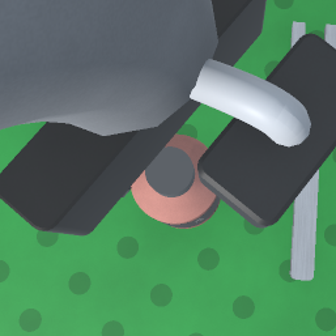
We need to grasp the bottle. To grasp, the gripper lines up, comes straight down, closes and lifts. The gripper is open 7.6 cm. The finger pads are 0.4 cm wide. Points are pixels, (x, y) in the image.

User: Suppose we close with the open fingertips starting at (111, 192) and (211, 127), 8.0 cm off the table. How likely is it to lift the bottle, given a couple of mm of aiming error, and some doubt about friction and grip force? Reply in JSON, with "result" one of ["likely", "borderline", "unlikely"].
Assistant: {"result": "borderline"}
